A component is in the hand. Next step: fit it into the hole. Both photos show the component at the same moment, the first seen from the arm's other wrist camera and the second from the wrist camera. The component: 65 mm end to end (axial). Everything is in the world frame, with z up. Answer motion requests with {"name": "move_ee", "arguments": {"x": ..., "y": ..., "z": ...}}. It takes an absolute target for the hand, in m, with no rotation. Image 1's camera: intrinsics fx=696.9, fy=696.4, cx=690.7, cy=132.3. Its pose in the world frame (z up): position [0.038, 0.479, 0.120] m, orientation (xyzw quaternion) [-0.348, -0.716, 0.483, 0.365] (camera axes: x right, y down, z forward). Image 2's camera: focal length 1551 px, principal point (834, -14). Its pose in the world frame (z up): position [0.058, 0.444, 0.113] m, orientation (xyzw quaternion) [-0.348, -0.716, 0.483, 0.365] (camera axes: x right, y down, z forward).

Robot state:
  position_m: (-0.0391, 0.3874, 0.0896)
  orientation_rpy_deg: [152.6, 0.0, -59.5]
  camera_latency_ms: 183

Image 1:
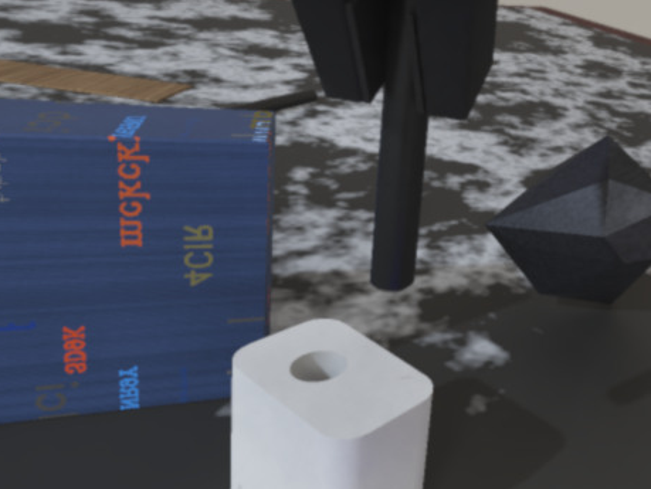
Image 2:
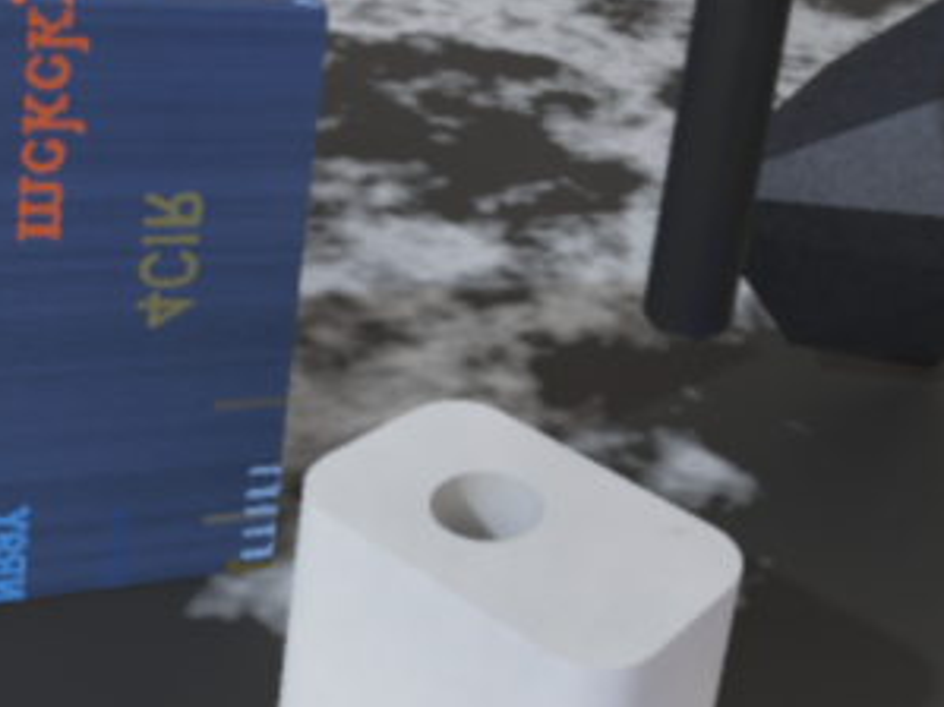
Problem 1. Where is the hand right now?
(-0.0391, 0.3874, 0.0896)
